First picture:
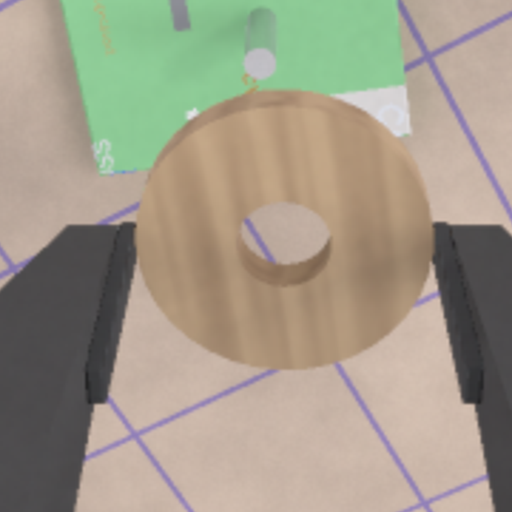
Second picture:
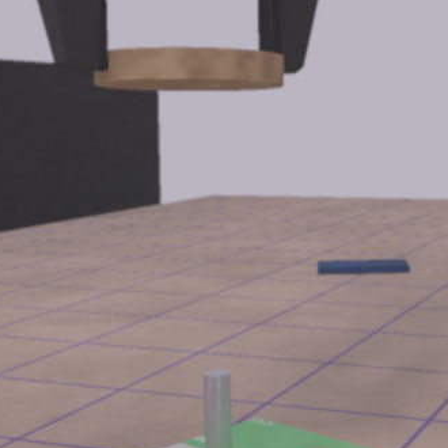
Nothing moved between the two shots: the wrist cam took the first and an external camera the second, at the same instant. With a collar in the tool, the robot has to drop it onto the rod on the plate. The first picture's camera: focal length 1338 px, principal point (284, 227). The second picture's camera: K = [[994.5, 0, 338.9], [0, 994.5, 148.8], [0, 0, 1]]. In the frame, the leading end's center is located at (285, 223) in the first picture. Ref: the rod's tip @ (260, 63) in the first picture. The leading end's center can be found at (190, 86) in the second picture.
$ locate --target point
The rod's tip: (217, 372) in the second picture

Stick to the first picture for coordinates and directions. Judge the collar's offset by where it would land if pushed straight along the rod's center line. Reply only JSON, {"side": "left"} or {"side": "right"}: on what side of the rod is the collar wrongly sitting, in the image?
{"side": "right"}
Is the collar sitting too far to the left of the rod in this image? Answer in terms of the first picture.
No
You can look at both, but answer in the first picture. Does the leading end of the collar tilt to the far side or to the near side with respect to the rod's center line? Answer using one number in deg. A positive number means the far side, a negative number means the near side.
-1
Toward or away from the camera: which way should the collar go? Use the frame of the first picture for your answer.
Toward the camera
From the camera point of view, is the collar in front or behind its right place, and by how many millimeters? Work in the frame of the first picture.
Behind, 1 mm
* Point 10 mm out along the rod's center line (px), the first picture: (259, 81)
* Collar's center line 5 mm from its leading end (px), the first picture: (284, 239)
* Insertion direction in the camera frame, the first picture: [0.00, -0.45, 0.89]
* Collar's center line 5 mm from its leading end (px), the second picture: (190, 64)
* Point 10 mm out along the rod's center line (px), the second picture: (216, 330)
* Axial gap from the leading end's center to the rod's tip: 67 mm
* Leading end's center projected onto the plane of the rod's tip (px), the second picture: (196, 375)
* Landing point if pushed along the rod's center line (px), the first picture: (285, 69)
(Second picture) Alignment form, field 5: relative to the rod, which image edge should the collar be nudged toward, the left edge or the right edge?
Right edge
